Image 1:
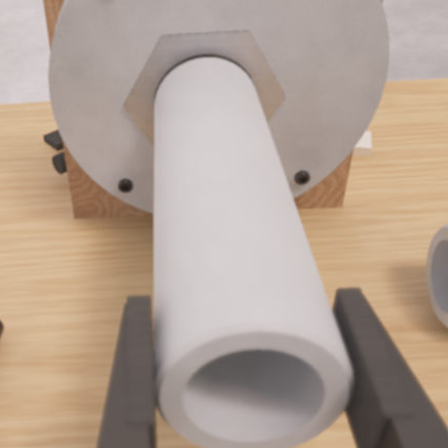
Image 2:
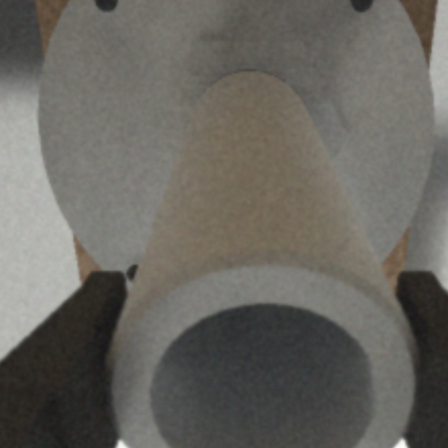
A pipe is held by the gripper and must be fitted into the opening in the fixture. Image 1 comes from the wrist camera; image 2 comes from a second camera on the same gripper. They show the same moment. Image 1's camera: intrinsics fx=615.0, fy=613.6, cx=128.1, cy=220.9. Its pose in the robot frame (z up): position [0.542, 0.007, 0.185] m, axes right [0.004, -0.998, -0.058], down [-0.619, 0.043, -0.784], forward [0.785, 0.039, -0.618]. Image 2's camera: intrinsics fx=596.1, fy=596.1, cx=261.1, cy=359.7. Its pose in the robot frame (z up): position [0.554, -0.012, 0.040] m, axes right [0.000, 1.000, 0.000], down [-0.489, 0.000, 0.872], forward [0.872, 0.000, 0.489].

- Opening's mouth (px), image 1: (204, 102)
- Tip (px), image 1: (205, 107)
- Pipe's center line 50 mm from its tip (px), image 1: (216, 172)
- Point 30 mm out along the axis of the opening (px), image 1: (212, 141)
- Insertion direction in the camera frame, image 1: [0.00, -0.62, 0.79]
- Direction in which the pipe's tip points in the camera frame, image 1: [0.04, -0.57, 0.82]
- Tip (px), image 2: (250, 138)
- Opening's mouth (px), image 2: (250, 136)
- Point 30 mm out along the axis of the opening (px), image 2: (249, 154)
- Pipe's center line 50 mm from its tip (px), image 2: (252, 185)
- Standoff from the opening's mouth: 4.3 mm
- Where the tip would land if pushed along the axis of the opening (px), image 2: (250, 136)
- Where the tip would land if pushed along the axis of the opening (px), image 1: (204, 102)

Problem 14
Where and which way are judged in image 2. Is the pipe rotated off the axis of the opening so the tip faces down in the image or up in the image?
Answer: Up

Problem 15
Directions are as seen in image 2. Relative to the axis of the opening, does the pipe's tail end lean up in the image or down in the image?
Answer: Down

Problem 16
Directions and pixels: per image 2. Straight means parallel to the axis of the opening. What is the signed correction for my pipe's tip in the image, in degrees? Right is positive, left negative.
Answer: 2°

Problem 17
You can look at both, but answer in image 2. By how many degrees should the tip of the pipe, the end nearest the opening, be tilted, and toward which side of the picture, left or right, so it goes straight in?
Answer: 2° to the right

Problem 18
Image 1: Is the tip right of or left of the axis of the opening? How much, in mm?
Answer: 0.0 mm
